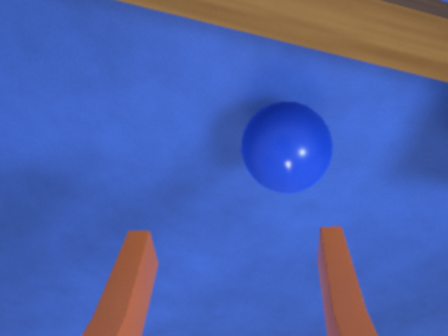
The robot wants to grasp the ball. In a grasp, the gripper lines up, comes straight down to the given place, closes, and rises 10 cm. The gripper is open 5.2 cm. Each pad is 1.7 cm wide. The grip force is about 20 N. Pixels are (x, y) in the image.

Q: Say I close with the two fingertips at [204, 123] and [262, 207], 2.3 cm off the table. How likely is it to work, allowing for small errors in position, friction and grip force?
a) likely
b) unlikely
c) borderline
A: b
